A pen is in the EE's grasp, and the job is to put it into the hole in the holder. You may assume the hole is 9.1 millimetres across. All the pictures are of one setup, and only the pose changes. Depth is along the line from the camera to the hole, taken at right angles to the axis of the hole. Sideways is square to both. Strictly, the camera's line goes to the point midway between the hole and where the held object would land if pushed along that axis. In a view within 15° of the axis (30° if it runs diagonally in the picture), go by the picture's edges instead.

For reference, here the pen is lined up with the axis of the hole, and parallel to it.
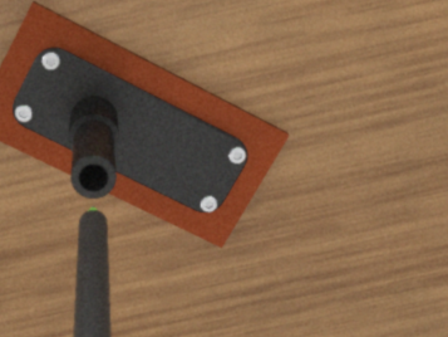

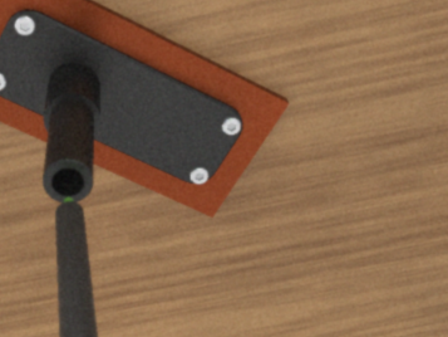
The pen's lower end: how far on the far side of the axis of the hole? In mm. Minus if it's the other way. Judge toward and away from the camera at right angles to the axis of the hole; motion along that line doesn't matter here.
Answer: +4.7
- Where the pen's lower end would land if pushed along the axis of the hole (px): x=68, y=197
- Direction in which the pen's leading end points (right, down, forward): [-0.12, -0.30, 0.95]

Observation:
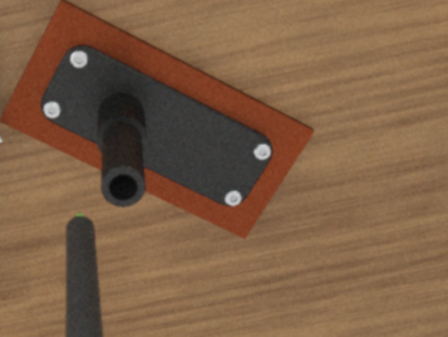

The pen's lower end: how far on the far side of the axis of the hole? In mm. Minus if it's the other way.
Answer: -4.5
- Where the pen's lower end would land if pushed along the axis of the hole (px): x=82, y=173
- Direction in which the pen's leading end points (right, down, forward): [-0.09, -0.26, 0.96]

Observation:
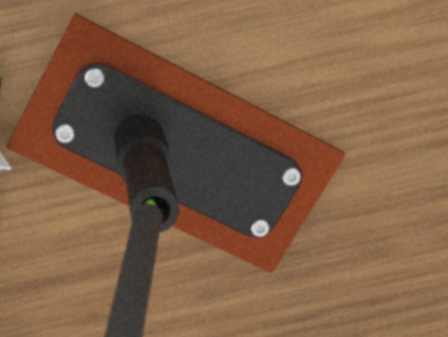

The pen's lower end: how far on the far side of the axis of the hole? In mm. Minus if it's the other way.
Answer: -3.9
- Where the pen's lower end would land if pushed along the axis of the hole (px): x=150, y=198
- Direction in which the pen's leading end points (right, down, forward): [0.08, -0.30, 0.95]

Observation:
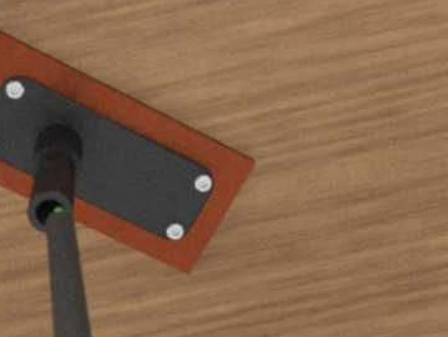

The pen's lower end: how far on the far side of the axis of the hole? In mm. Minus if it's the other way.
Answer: -10.8
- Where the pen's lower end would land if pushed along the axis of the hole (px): x=61, y=180
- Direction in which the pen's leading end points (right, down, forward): [-0.14, -0.28, 0.95]

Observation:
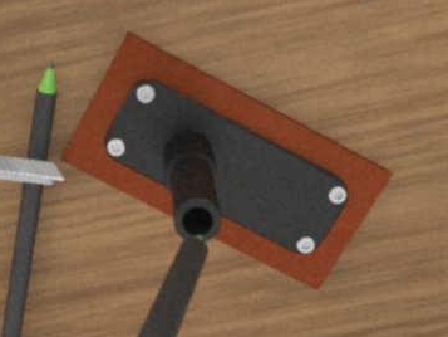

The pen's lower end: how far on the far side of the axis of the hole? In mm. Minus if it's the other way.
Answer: +0.1
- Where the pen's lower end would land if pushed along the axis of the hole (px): x=197, y=221
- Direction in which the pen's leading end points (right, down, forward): [0.20, -0.20, 0.96]

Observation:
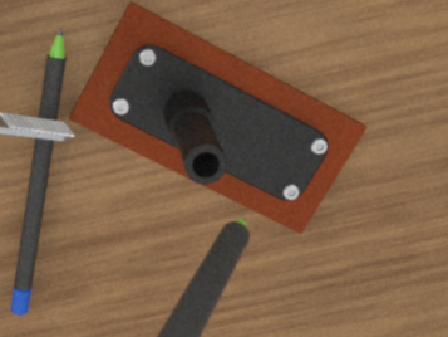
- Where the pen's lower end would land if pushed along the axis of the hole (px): x=218, y=161
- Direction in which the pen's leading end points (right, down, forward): [0.30, -0.25, 0.92]

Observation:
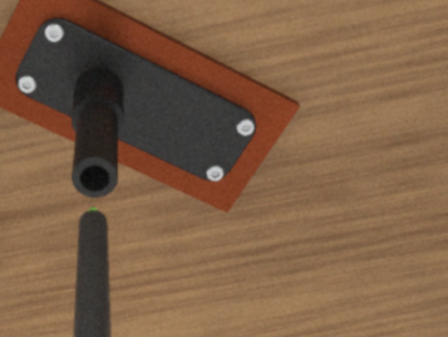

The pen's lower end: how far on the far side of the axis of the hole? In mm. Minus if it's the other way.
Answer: -2.1
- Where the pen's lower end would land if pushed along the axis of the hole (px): x=94, y=172
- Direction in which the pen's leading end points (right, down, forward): [-0.06, -0.28, 0.96]
